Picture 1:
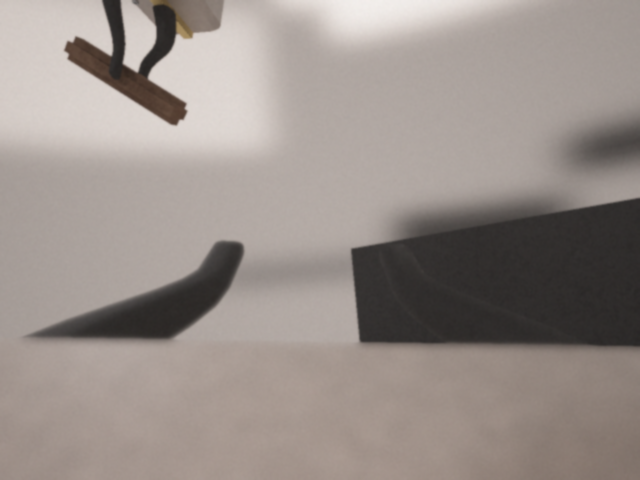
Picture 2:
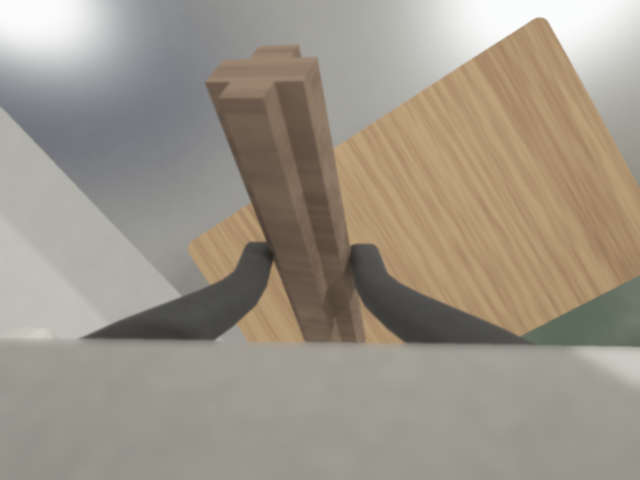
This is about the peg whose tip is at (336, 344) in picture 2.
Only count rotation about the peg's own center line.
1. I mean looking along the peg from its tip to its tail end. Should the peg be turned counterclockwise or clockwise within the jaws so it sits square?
clockwise
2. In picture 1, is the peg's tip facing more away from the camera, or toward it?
toward
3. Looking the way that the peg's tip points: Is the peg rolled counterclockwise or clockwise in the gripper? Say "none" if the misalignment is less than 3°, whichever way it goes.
clockwise
